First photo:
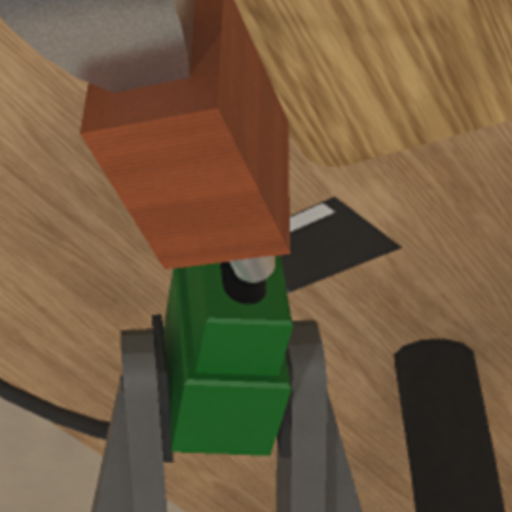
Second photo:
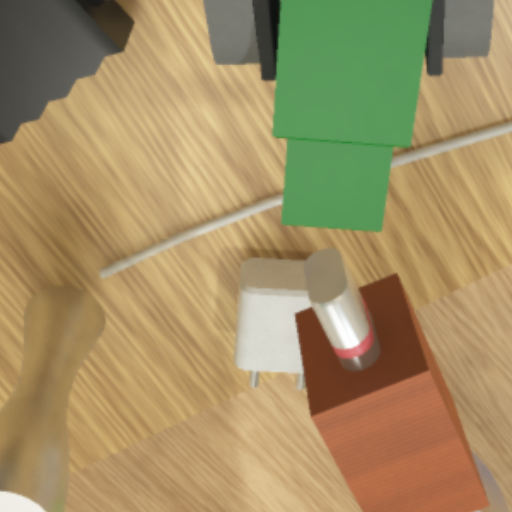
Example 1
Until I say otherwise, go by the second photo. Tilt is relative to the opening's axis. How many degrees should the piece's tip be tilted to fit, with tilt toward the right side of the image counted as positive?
26°

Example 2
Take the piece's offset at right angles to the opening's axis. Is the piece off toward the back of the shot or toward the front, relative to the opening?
Toward the front

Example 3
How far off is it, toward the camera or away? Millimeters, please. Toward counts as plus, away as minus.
+4 mm
